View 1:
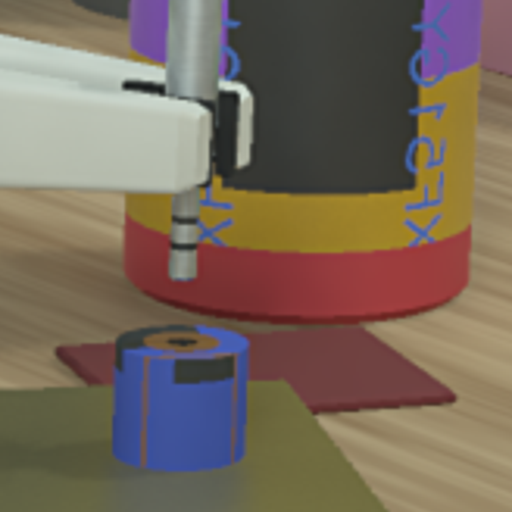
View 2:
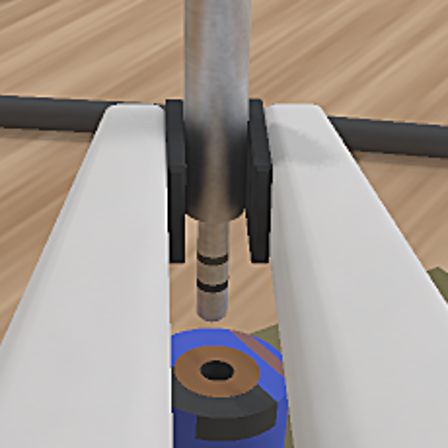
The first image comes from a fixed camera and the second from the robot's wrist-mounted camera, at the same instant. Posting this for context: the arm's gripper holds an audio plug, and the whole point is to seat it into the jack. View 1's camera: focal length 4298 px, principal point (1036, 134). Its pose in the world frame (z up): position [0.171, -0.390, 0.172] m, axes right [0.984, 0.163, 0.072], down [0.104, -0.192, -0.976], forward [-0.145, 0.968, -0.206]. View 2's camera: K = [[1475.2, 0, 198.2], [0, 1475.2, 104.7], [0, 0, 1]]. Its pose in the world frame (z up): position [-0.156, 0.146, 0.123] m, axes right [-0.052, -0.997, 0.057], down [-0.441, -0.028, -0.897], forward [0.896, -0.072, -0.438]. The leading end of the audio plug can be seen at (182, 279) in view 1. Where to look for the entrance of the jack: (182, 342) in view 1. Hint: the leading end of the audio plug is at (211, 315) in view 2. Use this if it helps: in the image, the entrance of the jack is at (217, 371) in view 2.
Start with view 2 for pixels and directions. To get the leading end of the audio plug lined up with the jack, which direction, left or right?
right
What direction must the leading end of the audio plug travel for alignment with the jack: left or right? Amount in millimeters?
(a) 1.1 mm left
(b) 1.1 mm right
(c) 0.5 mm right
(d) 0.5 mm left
b
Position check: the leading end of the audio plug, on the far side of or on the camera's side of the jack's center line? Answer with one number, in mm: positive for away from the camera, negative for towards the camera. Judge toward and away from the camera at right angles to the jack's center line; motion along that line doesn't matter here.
-0.8
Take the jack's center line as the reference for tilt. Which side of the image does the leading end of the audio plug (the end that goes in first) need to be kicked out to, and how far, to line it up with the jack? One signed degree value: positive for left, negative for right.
3°
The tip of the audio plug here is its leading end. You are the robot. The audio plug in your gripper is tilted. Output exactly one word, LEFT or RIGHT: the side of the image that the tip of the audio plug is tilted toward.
RIGHT
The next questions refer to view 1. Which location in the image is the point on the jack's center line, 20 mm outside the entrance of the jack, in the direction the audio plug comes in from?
(187, 193)
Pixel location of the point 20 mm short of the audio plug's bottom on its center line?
(189, 129)
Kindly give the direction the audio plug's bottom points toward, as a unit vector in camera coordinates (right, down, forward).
[-0.08, 0.98, 0.16]
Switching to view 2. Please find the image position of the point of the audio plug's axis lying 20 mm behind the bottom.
(214, 158)
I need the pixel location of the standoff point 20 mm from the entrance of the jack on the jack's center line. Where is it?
(228, 220)
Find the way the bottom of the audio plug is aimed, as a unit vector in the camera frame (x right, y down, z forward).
[-0.01, 0.90, 0.44]
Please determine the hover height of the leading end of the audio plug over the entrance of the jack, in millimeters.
8.1
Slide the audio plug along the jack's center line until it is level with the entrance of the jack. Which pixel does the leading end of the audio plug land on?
(207, 374)
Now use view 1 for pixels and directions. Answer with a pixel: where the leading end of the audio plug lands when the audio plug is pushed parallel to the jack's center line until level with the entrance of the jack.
(180, 339)
